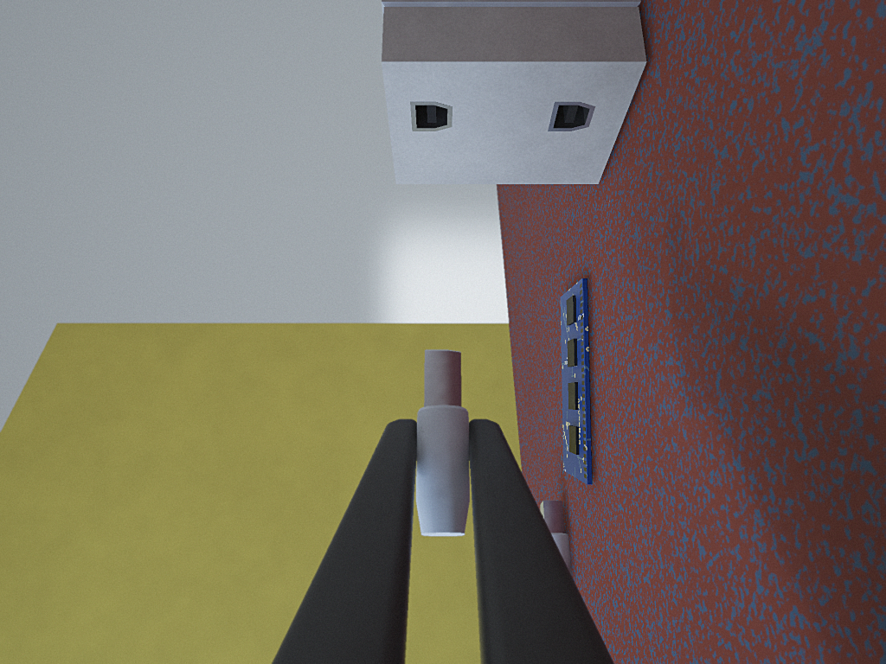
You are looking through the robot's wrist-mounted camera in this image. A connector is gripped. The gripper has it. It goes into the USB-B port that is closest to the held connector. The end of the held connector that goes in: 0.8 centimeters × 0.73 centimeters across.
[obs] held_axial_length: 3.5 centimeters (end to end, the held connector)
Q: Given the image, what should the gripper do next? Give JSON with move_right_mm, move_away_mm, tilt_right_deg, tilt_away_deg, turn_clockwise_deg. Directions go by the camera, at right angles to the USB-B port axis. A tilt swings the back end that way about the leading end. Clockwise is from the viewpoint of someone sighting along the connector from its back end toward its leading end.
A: {"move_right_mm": -2.7, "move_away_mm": 1.8, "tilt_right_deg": 0, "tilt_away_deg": 0, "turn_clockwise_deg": 0}

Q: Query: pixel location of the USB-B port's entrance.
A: x=431, y=116

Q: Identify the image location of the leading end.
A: x=442, y=355

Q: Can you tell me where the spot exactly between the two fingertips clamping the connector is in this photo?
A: x=443, y=428

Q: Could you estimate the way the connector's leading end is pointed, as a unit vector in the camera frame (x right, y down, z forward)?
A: [0.00, -0.93, 0.36]

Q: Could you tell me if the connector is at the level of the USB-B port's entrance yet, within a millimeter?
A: no

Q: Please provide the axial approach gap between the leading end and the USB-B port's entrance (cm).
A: 6.19

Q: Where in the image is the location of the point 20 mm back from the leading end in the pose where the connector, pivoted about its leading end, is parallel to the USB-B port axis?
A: x=443, y=452

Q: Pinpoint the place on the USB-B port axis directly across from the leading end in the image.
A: x=429, y=358

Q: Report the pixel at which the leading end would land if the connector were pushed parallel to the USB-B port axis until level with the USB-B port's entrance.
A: x=442, y=111
